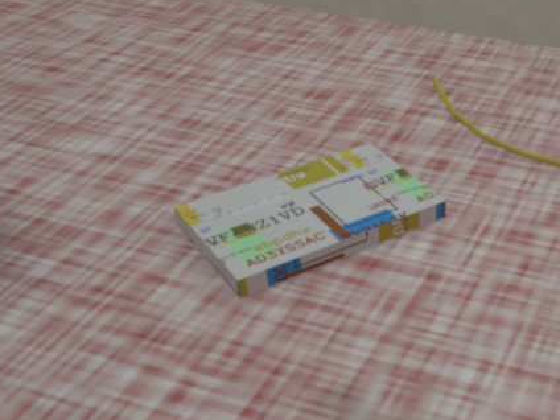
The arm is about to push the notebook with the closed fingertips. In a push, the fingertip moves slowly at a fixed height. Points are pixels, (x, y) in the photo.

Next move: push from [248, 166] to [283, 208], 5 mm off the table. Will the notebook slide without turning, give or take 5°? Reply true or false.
false
